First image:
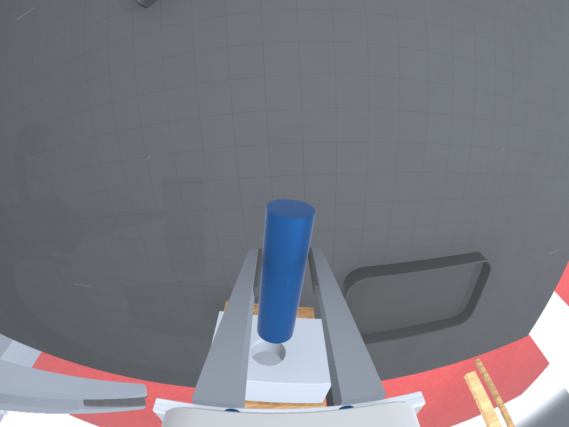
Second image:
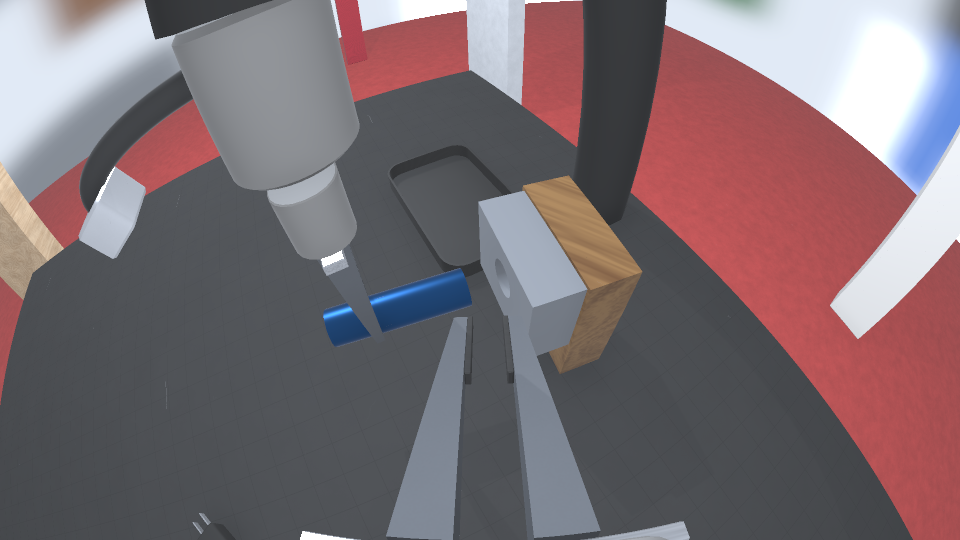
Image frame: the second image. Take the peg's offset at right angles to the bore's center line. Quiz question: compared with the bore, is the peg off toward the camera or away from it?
Away from it

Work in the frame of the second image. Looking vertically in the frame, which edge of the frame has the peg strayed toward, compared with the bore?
The top edge

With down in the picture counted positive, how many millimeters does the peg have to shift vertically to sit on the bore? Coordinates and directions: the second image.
2 mm
